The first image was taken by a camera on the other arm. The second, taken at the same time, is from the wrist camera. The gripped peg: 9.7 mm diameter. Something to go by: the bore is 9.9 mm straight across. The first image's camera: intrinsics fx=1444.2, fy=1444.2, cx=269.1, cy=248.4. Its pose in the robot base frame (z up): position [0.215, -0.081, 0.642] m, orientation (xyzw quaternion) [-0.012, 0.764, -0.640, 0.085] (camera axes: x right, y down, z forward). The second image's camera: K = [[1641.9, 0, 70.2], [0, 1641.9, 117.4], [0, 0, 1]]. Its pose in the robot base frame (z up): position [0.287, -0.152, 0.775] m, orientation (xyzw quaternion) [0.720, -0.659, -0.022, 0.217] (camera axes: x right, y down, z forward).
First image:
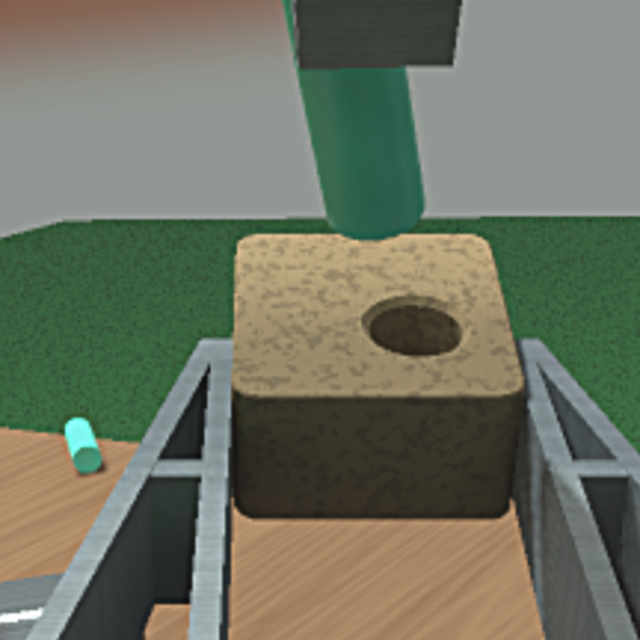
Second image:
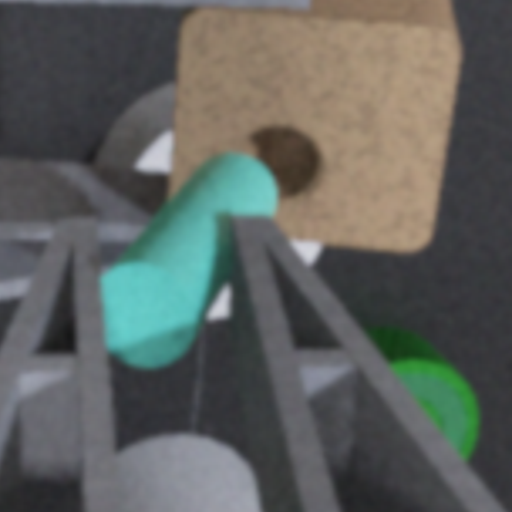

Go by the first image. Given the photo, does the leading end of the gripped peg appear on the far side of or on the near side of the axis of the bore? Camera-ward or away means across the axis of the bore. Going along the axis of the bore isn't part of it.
near side
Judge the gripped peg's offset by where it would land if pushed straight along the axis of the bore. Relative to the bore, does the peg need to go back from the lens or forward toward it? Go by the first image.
Back from the lens, 6 mm.
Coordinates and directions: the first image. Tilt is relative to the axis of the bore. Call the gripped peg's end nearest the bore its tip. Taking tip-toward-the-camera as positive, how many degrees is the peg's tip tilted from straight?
-13 degrees
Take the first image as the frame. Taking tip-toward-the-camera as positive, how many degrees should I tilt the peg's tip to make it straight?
13 degrees
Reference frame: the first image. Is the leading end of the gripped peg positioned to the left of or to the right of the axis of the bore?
left
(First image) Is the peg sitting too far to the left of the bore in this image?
Yes
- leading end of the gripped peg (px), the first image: (375, 206)
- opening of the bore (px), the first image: (416, 325)
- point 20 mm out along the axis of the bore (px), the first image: (426, 156)
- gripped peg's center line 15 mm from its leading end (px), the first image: (353, 83)
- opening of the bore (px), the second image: (275, 167)
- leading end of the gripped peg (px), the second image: (232, 195)
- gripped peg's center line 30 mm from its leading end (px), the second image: (159, 292)
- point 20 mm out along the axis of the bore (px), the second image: (274, 255)
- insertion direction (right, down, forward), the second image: [0.12, -0.45, 0.89]
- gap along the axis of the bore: 17 mm
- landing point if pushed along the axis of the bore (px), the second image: (236, 124)
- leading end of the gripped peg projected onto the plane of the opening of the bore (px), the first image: (369, 352)
